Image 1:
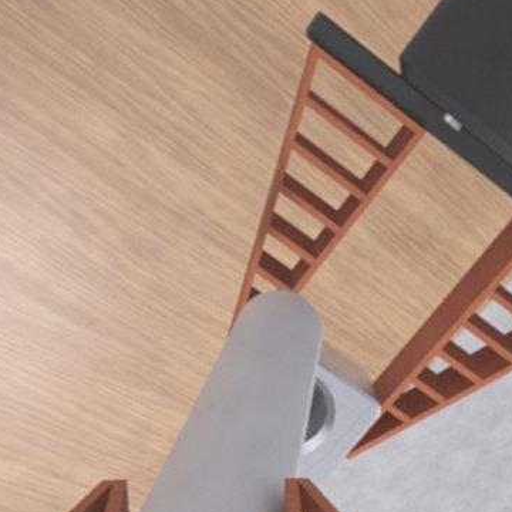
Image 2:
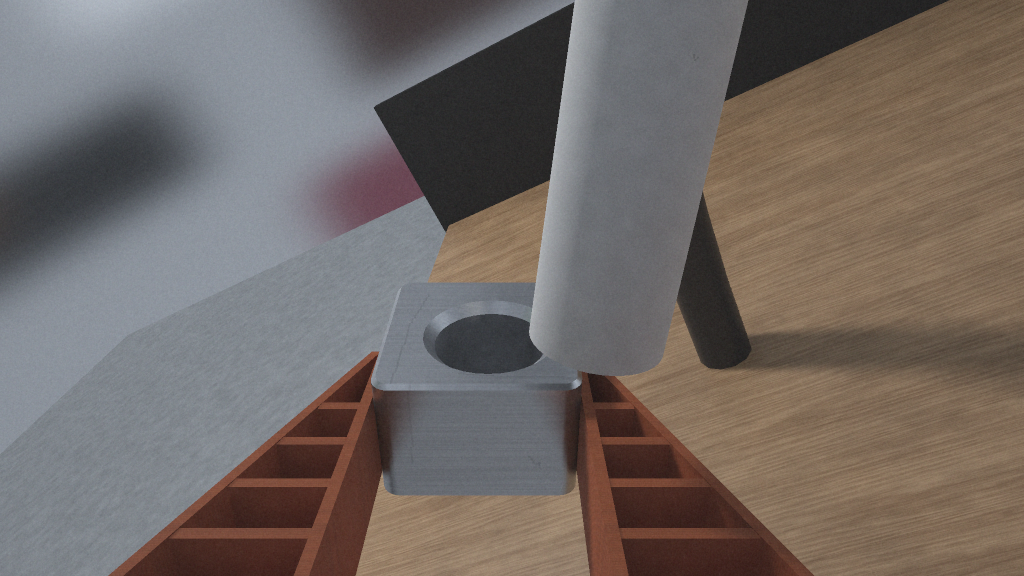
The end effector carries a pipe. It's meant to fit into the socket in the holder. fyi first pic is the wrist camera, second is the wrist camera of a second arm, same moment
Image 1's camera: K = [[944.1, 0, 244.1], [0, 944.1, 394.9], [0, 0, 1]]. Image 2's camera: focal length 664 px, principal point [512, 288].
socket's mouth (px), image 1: [287, 413]
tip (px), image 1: [279, 332]
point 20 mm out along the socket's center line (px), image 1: [290, 444]
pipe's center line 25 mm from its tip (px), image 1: [268, 365]
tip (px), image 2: [595, 338]
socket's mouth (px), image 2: [490, 333]
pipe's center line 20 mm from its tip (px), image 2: [618, 216]
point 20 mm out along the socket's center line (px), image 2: [488, 236]
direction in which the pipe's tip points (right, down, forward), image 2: [-0.11, 0.90, 0.42]
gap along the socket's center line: 11.3 mm
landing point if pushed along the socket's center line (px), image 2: [591, 397]
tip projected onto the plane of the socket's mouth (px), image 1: [277, 319]
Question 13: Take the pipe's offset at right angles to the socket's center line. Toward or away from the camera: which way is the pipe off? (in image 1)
Toward the camera
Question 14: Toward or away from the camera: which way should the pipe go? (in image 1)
Away from the camera
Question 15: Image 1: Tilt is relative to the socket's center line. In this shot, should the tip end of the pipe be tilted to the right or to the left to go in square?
It should be tilted to the left.
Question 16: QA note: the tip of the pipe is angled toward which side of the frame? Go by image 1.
Right
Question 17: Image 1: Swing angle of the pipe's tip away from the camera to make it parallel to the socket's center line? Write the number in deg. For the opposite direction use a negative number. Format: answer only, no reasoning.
-1.4
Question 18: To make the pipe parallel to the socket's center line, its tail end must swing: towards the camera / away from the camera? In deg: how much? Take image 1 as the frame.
1.4 degrees away
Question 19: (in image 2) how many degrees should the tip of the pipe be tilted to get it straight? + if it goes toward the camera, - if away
-4.3°
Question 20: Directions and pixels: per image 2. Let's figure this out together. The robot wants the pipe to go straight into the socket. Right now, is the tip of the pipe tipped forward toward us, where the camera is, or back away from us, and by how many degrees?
Forward toward us, 4.3 degrees.
